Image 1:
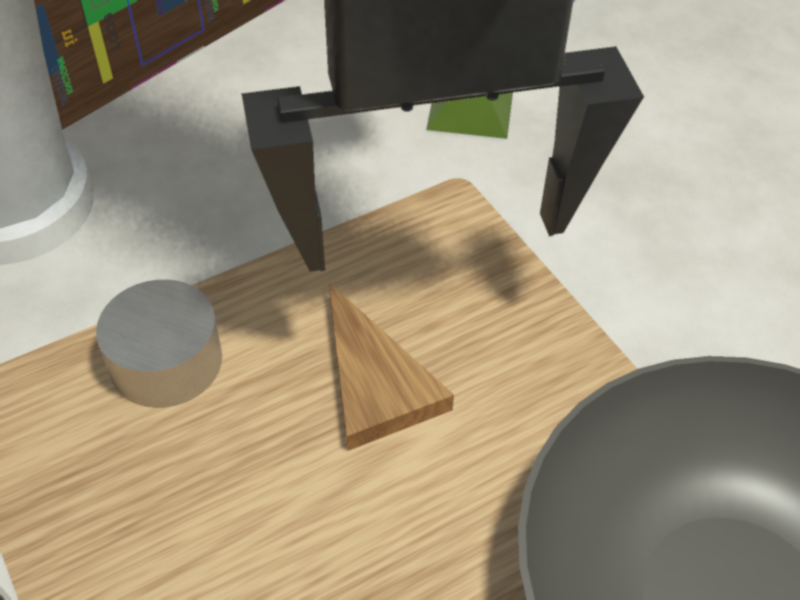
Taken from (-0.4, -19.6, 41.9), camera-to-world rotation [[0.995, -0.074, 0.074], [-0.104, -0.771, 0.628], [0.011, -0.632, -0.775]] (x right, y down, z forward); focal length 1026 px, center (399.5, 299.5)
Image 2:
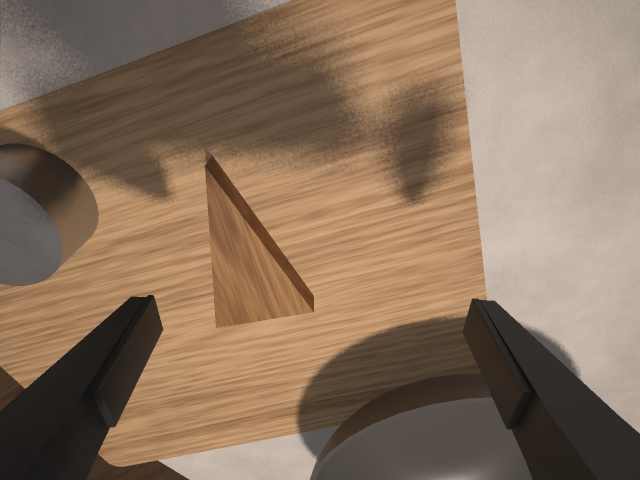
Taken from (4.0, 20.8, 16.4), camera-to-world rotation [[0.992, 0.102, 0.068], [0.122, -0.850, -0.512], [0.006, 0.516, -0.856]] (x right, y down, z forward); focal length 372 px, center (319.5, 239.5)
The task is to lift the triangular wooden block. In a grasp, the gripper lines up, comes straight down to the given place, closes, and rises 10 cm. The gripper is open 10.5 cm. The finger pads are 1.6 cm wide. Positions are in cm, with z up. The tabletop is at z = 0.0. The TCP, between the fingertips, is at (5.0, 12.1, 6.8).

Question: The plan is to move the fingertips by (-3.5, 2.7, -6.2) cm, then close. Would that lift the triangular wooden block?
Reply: Yes.
